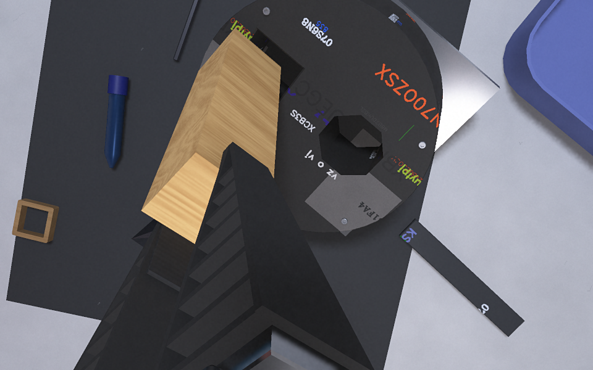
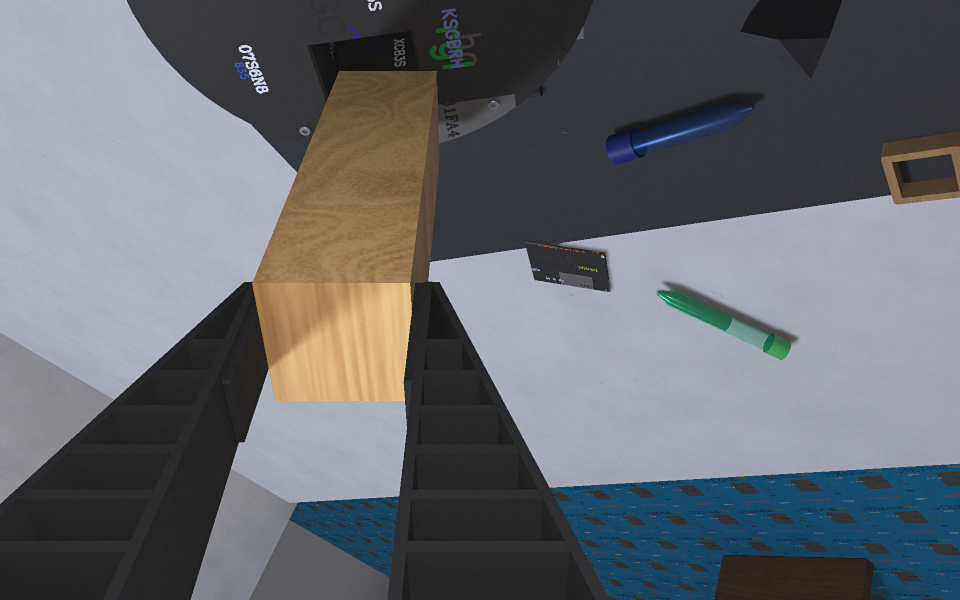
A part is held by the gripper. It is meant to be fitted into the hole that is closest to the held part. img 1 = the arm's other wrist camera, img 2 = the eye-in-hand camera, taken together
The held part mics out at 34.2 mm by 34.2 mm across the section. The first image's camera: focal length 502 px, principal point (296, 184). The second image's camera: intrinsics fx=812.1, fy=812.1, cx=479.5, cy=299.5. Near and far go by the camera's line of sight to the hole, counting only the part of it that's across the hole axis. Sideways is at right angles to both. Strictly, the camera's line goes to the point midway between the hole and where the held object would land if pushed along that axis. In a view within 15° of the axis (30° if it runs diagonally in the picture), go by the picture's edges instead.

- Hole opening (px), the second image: (371, 80)

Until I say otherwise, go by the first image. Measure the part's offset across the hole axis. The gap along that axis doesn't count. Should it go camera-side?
Yes.

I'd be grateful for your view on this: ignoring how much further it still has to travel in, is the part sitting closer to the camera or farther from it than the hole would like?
farther

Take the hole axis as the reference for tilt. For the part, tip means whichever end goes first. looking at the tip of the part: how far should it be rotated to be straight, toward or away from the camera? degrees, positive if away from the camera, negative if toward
-10°

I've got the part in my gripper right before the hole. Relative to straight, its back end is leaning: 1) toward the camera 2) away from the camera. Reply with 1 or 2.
1
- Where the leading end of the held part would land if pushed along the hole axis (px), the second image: (390, 102)
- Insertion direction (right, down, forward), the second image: [-0.08, -0.81, 0.58]

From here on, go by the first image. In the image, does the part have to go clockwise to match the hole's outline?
No.

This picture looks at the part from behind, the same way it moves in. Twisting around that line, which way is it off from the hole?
Clockwise.
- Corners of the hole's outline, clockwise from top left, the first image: (256, 29), (302, 68), (269, 111), (226, 75)
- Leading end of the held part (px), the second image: (391, 117)
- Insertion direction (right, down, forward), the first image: [0.29, -0.41, 0.86]
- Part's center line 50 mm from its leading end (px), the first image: (230, 107)
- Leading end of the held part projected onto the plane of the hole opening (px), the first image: (245, 66)
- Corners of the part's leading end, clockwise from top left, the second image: (339, 71), (436, 71), (439, 160), (348, 160)
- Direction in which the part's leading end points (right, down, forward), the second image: [0.00, -0.58, 0.82]
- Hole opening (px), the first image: (263, 72)

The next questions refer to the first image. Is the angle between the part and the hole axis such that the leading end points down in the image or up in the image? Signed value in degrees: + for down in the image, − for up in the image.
-17

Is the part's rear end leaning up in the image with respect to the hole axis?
No
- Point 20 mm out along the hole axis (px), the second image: (371, 118)
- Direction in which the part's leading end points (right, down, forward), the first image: [0.00, -0.58, 0.82]
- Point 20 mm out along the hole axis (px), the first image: (251, 79)
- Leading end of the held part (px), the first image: (239, 68)
